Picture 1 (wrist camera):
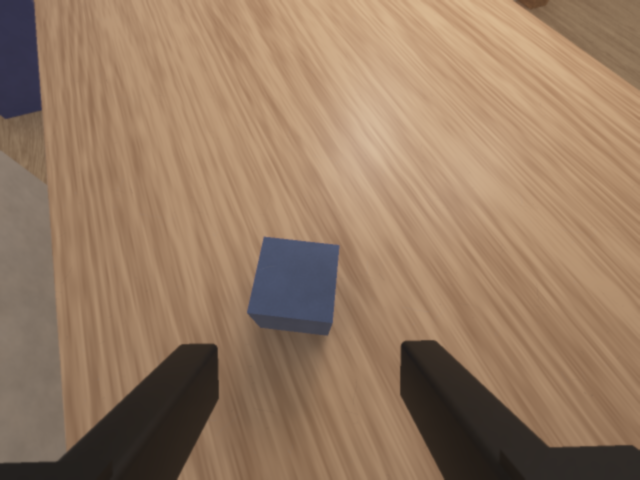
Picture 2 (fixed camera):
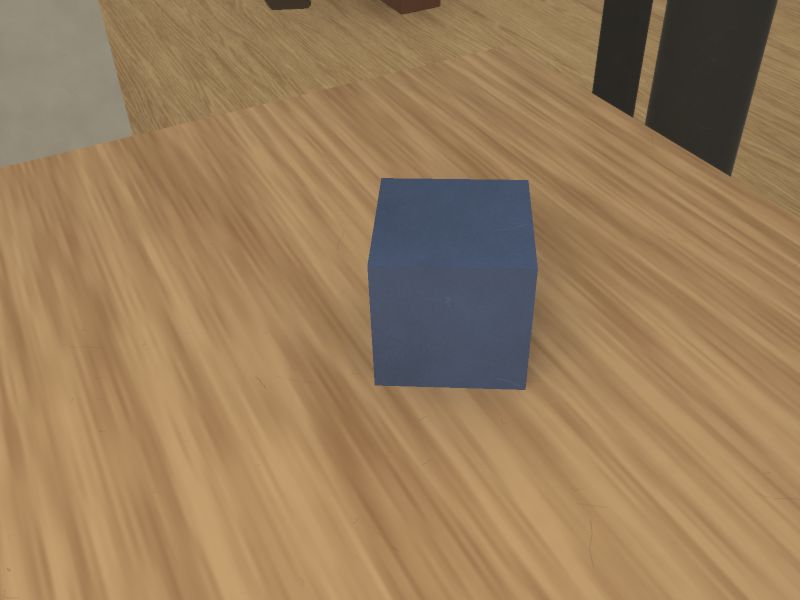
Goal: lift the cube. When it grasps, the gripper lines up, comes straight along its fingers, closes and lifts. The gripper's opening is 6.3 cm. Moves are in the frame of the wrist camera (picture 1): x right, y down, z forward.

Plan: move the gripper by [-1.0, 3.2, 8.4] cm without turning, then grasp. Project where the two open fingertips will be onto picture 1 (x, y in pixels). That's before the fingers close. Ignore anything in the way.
[250, 361] and [348, 359]

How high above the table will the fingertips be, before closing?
0.7 cm

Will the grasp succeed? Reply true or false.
false

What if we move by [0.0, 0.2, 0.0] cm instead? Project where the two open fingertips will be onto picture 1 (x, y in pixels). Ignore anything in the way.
[219, 376] and [399, 372]

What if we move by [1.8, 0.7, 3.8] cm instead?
[283, 350] and [414, 348]

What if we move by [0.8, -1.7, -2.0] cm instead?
[222, 344] and [447, 341]
